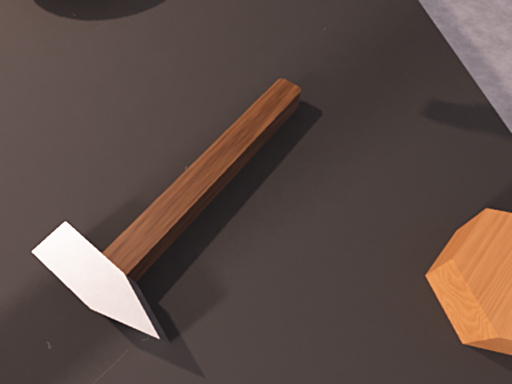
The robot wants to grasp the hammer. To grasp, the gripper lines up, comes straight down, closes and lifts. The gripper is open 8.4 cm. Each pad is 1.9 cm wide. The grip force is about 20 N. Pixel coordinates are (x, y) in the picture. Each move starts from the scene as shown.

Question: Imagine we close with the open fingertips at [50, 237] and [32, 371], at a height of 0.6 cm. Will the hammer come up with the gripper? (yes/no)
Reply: no

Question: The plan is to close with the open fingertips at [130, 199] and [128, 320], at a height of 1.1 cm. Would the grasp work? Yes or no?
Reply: No
